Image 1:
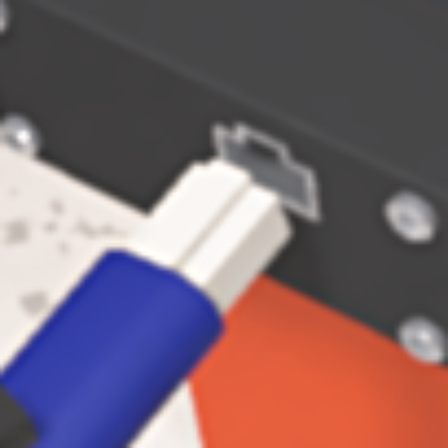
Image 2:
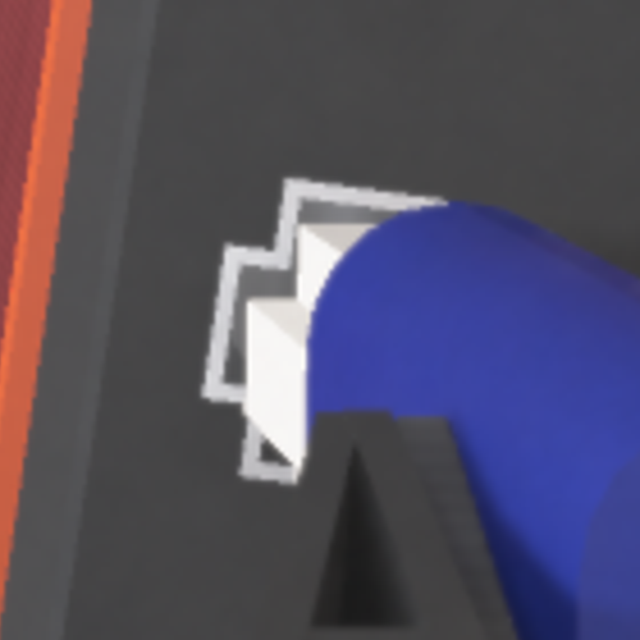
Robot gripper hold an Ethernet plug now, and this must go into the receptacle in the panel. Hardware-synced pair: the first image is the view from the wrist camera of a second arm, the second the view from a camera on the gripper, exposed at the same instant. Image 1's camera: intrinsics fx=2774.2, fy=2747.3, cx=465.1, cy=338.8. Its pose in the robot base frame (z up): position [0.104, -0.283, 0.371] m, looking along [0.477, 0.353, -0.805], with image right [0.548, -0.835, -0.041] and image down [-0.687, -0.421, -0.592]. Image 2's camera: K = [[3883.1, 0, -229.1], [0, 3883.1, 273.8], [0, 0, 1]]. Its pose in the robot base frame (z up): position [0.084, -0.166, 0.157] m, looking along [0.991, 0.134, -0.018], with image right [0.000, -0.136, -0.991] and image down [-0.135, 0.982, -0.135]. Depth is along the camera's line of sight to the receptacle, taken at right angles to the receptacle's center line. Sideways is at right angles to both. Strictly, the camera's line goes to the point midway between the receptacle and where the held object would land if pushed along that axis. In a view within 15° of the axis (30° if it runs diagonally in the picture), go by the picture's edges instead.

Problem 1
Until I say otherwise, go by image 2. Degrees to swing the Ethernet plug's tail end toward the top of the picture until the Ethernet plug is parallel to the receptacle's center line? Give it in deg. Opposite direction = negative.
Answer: 0
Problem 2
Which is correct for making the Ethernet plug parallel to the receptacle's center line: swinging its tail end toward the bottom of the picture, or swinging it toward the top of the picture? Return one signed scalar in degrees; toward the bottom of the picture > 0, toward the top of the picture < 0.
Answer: 0
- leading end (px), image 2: (370,355)
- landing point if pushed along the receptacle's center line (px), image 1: (266,172)
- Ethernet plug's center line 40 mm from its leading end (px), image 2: (614,550)
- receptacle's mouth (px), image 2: (357,340)
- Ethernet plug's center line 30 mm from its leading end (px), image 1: (84,386)
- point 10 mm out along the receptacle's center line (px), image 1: (214,230)
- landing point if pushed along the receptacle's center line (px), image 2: (355,340)
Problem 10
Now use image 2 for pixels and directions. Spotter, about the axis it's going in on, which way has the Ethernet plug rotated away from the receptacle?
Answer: Counterclockwise
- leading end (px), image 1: (244,197)
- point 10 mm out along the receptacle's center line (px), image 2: (392,376)
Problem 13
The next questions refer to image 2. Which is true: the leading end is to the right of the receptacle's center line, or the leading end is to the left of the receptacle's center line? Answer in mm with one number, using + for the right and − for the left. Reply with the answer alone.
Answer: 0
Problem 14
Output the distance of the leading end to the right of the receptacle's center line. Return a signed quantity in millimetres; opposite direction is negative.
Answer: 0
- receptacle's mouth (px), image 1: (266,172)
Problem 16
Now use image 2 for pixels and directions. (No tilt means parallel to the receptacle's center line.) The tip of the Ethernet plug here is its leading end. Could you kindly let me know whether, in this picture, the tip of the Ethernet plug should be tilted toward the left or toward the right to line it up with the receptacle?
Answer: The tip should be tilted toward the right.
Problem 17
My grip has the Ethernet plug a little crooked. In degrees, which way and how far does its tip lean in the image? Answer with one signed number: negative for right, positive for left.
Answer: 3°
